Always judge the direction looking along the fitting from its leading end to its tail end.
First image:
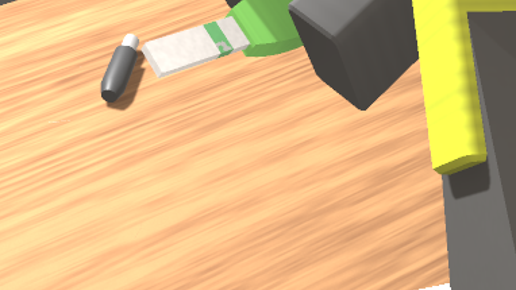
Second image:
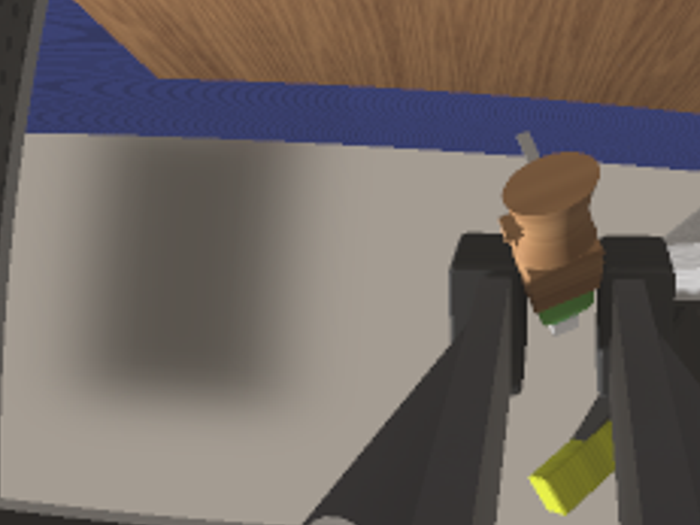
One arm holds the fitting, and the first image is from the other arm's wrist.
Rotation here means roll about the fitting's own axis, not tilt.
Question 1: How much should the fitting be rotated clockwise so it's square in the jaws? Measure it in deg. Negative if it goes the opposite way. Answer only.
-23.3

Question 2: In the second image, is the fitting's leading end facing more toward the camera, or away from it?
Away
